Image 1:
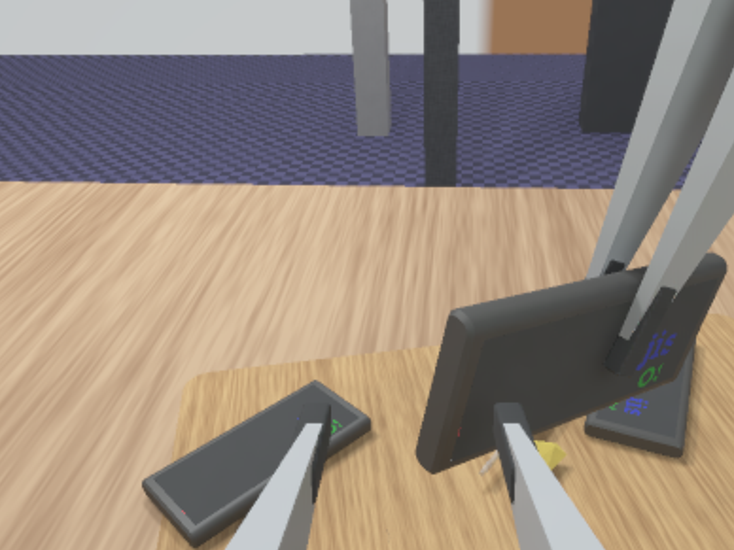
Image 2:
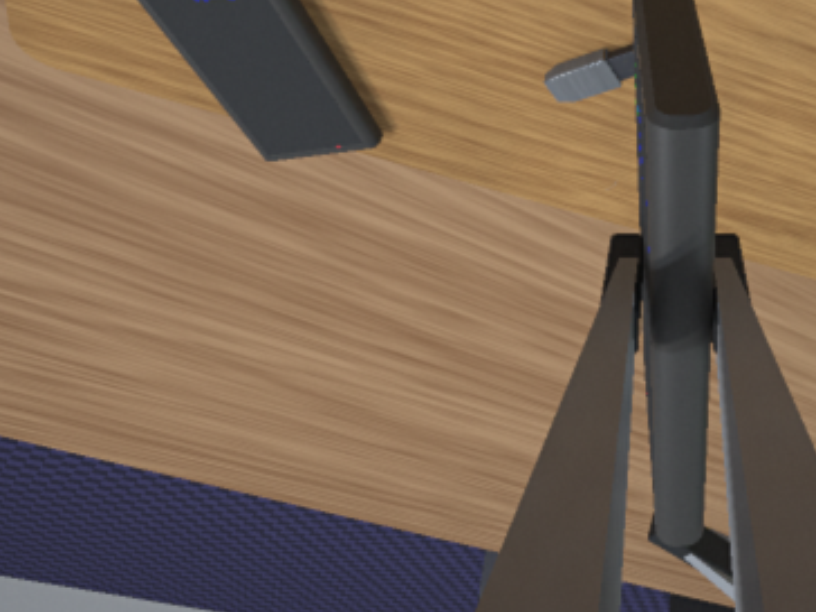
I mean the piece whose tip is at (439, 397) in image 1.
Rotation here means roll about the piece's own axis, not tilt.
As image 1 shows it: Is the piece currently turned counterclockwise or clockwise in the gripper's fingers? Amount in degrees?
clockwise, 5°
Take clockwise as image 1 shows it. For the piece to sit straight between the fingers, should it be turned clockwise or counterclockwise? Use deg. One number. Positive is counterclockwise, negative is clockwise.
5
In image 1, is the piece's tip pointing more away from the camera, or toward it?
toward
